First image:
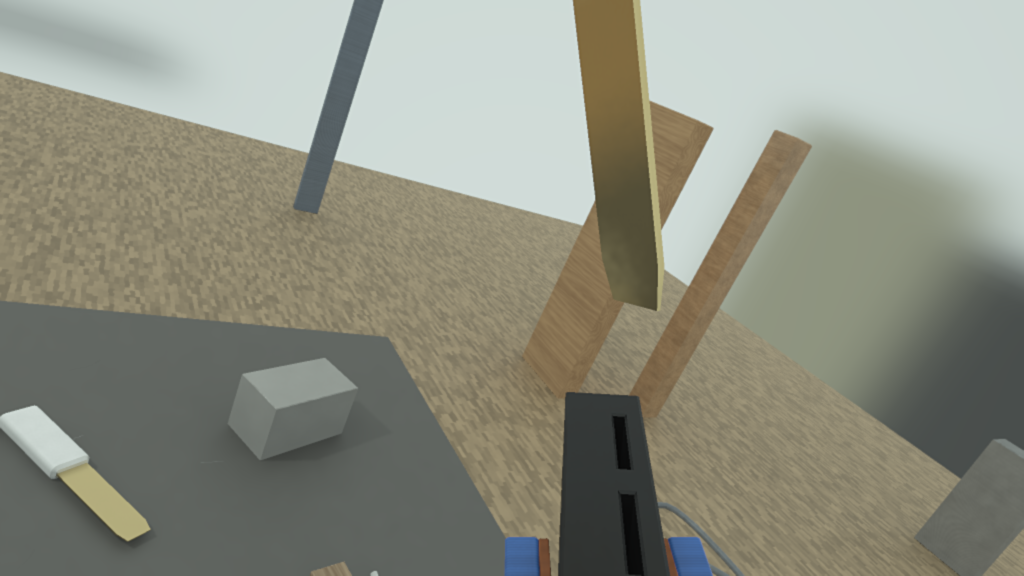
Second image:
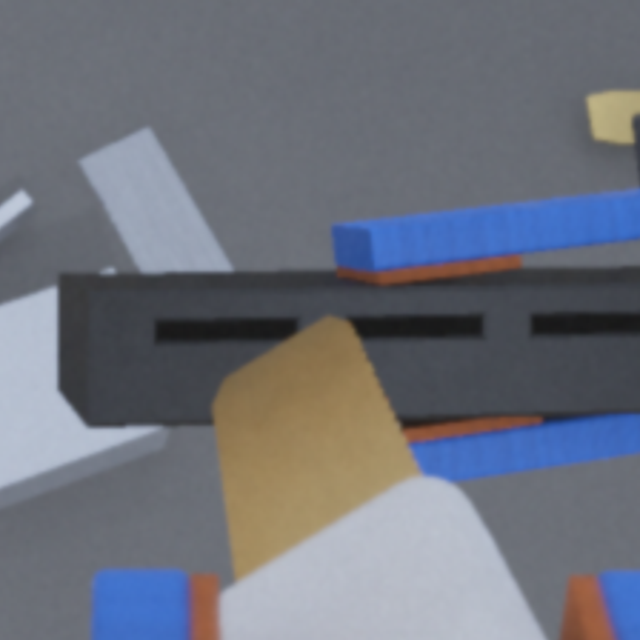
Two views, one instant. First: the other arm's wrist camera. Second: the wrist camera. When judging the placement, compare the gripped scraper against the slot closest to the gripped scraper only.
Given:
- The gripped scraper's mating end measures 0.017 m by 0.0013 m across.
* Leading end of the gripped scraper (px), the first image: (635, 304)
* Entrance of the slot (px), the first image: (621, 439)
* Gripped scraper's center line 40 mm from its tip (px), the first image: (612, 78)
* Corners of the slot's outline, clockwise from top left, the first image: (613, 414), (624, 414), (631, 468), (618, 467)
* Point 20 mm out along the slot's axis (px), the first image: (629, 350)
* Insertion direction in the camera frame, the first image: [-0.01, 0.93, 0.37]
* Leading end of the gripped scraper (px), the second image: (278, 349)
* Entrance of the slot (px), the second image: (228, 331)
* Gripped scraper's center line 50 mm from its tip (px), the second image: (324, 509)
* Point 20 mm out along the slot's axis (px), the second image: (260, 345)
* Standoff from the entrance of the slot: 29.5 mm
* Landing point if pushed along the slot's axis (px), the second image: (228, 327)
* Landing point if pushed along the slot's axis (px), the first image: (624, 439)
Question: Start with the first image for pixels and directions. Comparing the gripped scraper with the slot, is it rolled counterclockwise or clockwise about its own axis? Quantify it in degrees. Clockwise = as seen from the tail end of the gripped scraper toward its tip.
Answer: Counterclockwise, 32°
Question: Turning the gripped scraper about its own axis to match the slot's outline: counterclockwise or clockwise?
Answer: Clockwise
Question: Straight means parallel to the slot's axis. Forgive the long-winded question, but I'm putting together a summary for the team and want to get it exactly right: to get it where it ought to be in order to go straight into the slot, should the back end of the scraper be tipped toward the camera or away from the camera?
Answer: Toward
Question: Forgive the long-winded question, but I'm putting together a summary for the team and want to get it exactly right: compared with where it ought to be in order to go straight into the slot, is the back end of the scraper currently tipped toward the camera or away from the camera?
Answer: Away
